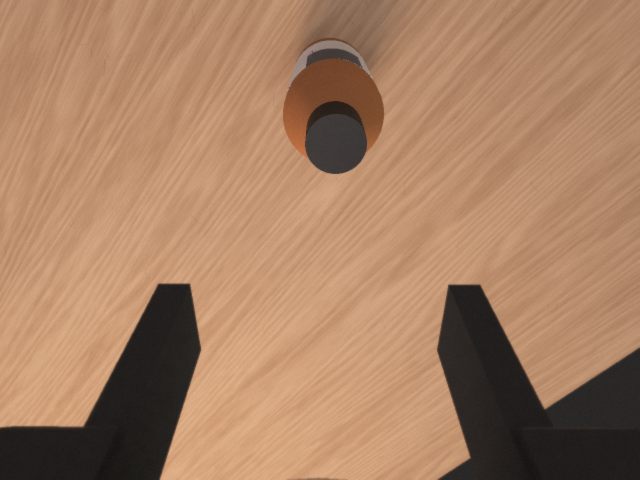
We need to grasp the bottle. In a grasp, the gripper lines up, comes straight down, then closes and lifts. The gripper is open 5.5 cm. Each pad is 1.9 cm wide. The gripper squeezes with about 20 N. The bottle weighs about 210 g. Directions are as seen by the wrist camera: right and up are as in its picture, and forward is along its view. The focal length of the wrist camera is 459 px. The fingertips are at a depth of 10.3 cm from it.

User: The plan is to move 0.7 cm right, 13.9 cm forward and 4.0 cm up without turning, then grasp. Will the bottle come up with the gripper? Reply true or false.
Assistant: false

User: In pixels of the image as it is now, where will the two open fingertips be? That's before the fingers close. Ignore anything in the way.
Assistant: [281, 197] and [385, 197]

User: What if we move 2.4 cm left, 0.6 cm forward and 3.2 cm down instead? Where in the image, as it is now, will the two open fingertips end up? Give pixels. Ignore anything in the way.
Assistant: [104, 446] and [335, 447]

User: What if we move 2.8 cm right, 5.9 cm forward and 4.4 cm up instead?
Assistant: [321, 164] and [477, 165]

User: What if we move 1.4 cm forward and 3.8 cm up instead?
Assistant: [211, 157] and [427, 158]

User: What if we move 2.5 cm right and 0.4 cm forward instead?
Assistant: [308, 313] and [544, 314]

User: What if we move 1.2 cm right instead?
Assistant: [251, 316] and [496, 317]

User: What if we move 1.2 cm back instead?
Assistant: [180, 326] and [458, 327]

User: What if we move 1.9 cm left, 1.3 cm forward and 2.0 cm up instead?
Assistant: [134, 230] and [353, 230]
